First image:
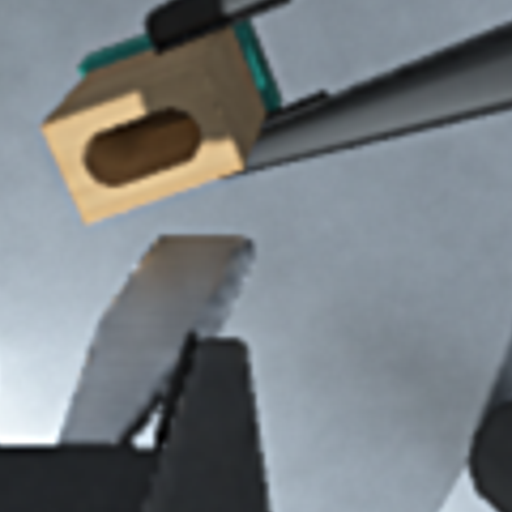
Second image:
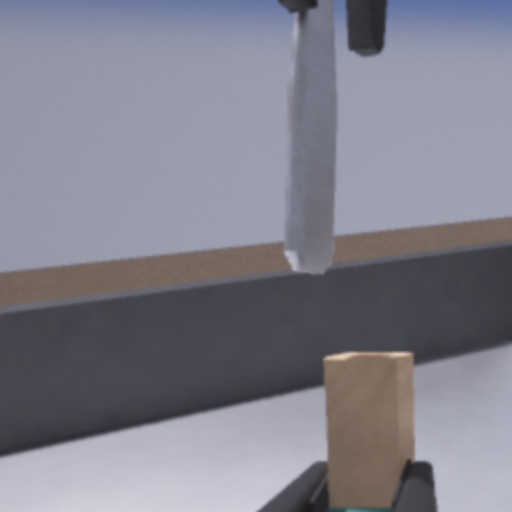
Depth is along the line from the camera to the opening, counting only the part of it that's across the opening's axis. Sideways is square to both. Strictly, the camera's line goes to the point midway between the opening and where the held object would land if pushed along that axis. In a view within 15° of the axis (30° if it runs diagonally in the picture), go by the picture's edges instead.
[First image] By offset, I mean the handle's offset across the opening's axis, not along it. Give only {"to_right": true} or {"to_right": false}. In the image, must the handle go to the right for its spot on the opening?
{"to_right": false}
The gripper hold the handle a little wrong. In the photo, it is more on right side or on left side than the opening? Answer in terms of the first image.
Right side
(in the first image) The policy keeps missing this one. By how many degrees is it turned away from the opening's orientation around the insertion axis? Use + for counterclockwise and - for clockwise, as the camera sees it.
-20.4°
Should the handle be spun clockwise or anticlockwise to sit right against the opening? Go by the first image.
anticlockwise
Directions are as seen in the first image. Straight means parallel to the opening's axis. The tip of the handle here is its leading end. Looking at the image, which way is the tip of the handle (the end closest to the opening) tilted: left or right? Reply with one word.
right
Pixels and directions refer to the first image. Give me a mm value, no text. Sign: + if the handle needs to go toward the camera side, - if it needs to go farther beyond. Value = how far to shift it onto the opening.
2.1
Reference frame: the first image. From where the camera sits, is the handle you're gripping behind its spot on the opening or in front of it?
Behind
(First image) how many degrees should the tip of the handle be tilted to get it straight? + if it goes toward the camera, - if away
+2.7°
